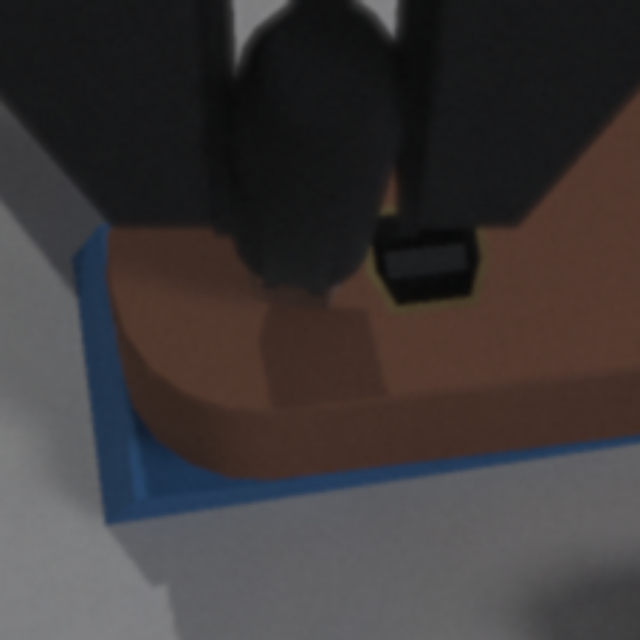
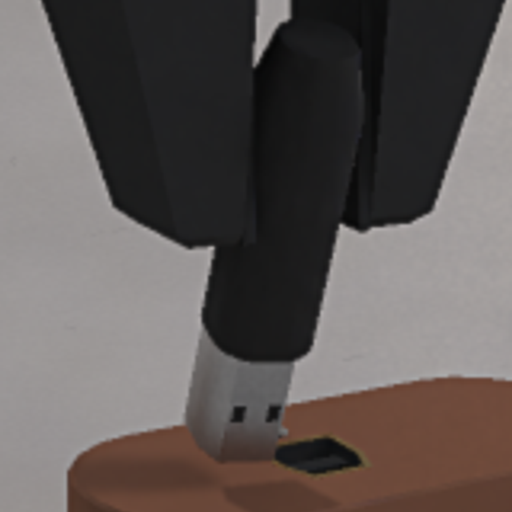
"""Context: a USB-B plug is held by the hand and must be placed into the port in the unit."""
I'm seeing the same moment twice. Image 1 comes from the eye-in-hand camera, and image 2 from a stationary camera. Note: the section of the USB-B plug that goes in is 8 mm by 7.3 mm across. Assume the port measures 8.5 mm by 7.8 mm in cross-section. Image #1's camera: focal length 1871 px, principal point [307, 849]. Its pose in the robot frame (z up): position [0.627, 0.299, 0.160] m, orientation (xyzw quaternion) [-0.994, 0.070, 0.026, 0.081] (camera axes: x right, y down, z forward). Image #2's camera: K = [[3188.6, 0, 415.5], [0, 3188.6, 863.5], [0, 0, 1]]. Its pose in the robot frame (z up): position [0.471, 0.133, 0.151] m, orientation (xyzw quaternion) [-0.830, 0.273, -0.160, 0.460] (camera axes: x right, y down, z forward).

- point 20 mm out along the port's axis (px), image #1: [450, 116]
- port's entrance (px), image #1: [426, 256]

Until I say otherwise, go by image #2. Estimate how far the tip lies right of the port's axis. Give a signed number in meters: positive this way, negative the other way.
-0.008

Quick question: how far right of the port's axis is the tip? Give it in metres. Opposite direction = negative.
-0.008
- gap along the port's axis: 0.004 m
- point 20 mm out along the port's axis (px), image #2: [330, 260]
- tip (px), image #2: [233, 442]

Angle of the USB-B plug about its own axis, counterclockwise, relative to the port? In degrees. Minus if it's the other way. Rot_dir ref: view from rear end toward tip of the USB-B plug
-15
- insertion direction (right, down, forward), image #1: [-0.02, 0.17, 0.99]

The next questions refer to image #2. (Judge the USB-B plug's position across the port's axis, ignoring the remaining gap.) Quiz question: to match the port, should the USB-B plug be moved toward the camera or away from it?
Away from it
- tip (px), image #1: [296, 259]
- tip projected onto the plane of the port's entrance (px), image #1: [295, 281]
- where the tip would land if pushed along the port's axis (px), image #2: [231, 477]
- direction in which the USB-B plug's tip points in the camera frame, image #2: [-0.21, 0.75, 0.63]

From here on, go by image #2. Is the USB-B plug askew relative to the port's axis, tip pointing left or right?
left
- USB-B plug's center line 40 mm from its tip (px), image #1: [324, 78]
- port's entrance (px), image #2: [316, 456]

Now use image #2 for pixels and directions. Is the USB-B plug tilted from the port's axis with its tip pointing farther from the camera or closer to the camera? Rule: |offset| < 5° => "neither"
farther

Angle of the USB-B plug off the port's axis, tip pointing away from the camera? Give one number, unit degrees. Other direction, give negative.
11
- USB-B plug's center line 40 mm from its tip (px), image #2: [312, 62]

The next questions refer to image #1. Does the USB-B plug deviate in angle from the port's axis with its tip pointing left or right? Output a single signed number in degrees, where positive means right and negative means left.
-3
